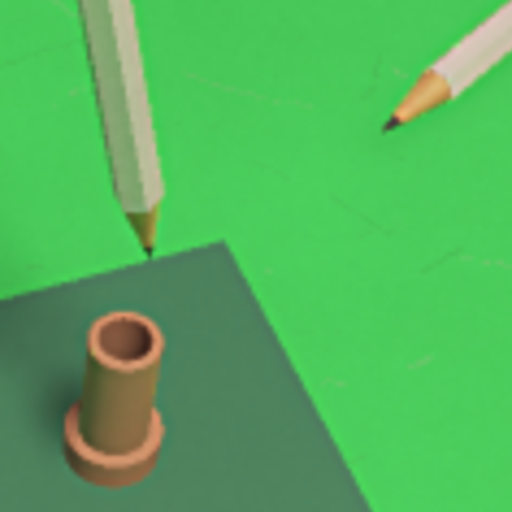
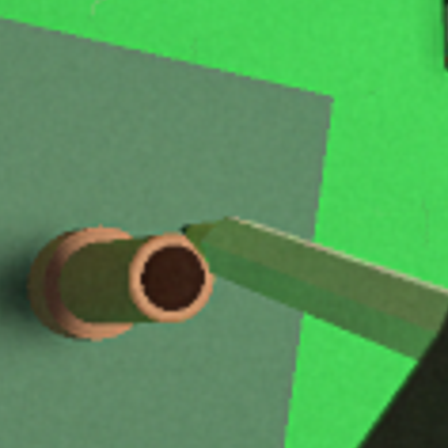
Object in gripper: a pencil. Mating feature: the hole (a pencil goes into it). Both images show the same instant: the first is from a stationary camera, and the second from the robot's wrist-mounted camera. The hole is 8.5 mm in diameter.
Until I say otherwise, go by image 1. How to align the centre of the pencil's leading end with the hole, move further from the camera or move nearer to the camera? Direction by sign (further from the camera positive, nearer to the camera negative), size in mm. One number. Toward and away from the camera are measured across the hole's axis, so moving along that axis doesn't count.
-6.9
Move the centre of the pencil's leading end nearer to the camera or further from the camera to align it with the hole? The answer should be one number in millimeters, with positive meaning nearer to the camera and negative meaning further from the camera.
+6.9
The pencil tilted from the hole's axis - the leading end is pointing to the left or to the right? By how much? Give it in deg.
11° right
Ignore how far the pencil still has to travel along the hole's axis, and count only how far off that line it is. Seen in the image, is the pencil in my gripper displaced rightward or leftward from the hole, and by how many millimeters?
Rightward, 1.9 mm
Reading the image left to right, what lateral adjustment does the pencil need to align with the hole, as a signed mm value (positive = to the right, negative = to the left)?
-1.9 mm
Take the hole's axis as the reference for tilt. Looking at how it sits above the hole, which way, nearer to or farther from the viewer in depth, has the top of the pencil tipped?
Toward the viewer
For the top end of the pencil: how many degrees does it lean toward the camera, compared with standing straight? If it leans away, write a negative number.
+4°
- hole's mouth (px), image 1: (125, 339)
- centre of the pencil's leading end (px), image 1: (149, 255)
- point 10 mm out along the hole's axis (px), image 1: (131, 298)
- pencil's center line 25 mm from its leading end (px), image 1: (130, 149)
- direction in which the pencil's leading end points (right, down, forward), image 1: [0.22, 0.53, 0.82]
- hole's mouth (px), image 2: (173, 278)
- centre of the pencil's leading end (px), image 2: (183, 228)
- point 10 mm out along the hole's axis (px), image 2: (209, 275)
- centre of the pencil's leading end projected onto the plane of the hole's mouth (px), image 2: (140, 233)
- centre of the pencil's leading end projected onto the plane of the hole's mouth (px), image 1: (142, 306)
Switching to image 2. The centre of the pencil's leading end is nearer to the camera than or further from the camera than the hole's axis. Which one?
nearer
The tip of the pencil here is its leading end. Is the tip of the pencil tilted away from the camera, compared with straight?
Yes
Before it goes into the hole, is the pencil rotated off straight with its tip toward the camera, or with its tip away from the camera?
It's rotated with its tip away from the camera.
